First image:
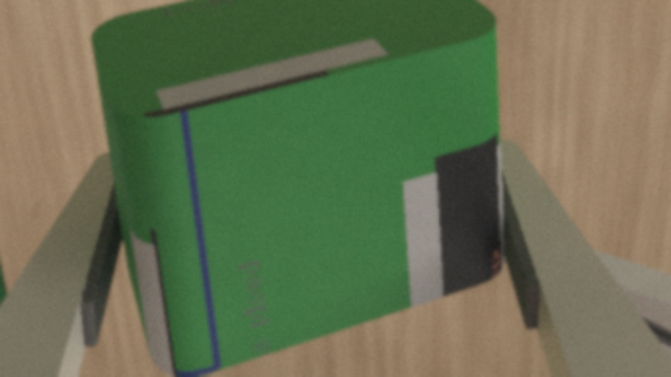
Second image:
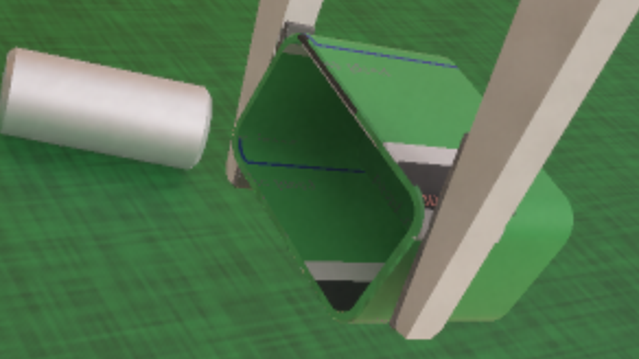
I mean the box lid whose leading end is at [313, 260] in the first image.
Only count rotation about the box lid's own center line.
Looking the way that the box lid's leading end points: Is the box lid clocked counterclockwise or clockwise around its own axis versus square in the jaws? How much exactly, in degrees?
Counterclockwise, 18°
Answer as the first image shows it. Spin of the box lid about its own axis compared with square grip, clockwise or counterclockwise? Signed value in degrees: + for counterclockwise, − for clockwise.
18
